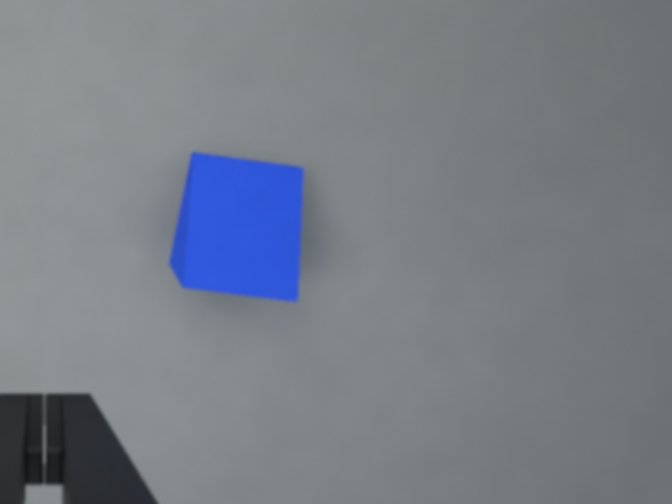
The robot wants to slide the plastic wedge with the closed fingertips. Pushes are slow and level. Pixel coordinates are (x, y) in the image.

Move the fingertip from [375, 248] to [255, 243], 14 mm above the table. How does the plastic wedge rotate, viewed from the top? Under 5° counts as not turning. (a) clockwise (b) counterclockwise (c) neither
c
